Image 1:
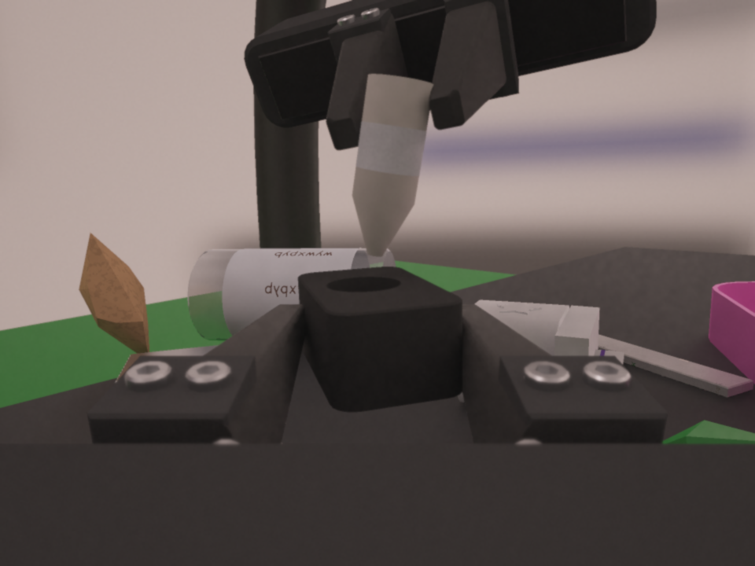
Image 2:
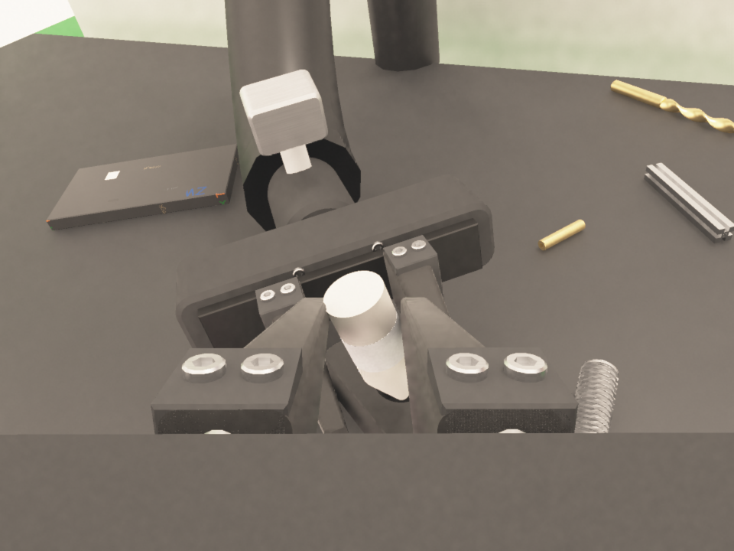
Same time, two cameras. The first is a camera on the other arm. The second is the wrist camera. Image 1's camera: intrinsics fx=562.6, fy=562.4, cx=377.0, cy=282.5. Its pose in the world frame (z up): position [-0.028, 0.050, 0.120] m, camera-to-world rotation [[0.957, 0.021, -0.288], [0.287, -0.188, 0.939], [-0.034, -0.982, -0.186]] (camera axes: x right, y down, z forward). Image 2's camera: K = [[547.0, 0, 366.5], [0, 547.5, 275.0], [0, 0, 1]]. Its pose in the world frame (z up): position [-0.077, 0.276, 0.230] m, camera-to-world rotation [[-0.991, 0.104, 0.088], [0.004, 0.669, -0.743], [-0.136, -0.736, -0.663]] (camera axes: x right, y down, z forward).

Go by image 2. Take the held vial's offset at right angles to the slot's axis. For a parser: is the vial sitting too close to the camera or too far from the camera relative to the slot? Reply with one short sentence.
It is too close to the camera.
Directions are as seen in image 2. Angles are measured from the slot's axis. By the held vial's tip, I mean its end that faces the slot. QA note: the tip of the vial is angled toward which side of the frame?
Right
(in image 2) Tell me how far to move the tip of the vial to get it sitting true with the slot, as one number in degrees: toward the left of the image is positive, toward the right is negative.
11°
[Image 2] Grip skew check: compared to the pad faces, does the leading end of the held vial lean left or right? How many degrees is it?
19 deg right
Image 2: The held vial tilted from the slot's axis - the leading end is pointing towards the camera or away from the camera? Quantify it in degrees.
1 deg towards
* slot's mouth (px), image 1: [363, 284]
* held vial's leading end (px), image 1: [375, 254]
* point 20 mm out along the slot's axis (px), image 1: [360, 197]
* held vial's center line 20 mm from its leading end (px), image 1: [387, 173]
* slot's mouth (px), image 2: [402, 378]
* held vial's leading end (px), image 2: [402, 394]
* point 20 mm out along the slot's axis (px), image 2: [395, 334]
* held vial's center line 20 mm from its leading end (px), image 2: [380, 350]
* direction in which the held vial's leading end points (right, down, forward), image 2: [0.32, 0.71, 0.62]
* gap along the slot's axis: 5 mm
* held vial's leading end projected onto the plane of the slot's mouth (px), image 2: [404, 405]
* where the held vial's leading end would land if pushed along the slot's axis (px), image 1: [375, 276]
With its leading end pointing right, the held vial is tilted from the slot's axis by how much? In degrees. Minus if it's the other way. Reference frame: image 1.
-10
